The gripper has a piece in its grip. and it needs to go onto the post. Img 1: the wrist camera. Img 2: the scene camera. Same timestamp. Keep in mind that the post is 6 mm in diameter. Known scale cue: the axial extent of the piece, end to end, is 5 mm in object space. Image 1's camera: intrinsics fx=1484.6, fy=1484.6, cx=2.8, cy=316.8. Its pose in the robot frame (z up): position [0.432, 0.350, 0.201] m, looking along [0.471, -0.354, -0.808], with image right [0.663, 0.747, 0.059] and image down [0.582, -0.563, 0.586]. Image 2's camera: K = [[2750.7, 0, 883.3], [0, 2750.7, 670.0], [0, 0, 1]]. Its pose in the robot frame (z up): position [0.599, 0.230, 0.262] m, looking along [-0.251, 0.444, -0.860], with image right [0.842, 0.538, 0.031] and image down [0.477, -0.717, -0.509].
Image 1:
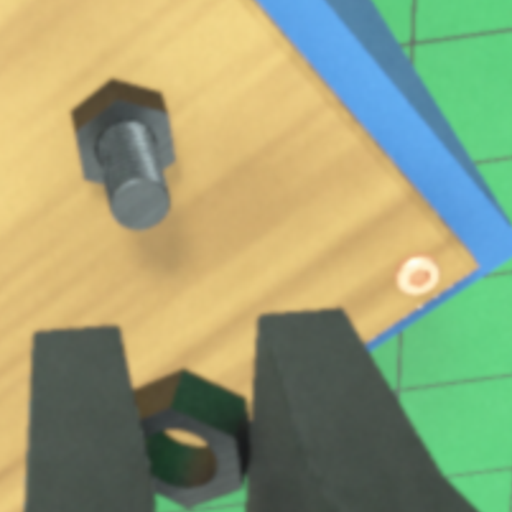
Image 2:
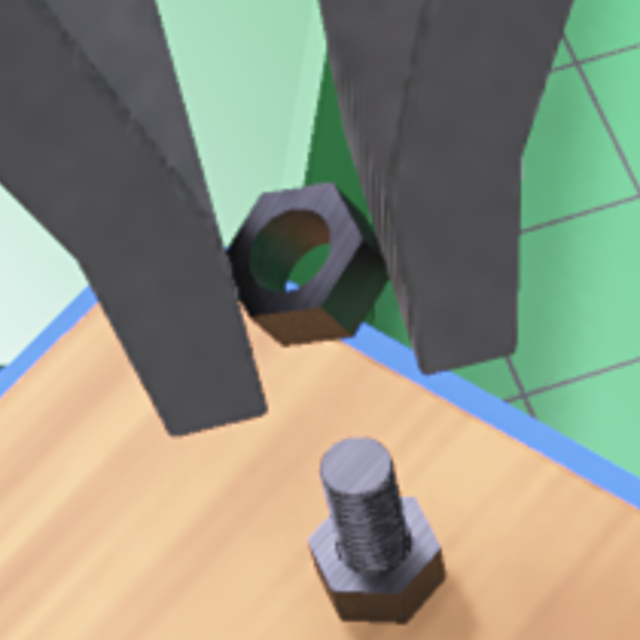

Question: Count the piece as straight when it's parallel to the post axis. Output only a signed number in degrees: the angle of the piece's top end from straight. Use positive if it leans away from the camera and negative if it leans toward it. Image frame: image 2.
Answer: -5
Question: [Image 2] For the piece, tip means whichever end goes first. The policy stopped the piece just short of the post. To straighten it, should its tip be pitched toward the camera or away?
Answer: Its tip should be pitched toward the camera.
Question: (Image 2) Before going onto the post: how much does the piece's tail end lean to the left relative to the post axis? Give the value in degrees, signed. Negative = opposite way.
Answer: 22
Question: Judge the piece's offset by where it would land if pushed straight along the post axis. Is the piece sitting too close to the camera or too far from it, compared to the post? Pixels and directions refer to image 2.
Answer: Too close
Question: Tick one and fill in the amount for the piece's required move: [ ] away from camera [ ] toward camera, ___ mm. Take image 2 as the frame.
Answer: Away from camera, 4 mm
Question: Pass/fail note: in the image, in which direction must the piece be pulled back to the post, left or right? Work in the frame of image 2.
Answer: Left
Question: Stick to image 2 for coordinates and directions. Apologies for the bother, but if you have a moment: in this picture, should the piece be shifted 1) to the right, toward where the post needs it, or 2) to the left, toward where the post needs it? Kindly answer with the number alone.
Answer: 2
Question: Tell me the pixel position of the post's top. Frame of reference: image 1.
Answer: (140, 205)
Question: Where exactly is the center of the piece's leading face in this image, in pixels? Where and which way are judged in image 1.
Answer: (193, 416)
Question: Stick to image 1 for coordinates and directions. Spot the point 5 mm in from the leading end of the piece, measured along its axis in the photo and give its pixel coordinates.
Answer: (179, 458)
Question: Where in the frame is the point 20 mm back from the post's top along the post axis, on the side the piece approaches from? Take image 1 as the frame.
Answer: (172, 330)
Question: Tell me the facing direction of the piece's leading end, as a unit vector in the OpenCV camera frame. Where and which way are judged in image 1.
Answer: [0.32, -0.62, 0.72]
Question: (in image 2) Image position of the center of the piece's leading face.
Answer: (326, 282)
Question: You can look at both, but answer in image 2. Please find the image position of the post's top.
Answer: (355, 465)
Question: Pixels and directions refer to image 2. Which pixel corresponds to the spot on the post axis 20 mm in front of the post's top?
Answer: (319, 308)
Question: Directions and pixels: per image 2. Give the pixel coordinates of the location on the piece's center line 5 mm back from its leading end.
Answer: (290, 250)
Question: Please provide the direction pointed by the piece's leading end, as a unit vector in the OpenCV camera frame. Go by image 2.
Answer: [0.31, 0.32, 0.90]
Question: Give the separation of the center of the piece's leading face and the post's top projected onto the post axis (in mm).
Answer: 27 mm
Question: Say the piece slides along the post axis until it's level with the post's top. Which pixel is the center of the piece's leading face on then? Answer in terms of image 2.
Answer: (375, 499)
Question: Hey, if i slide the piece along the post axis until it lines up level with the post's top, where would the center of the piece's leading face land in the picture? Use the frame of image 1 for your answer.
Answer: (147, 237)
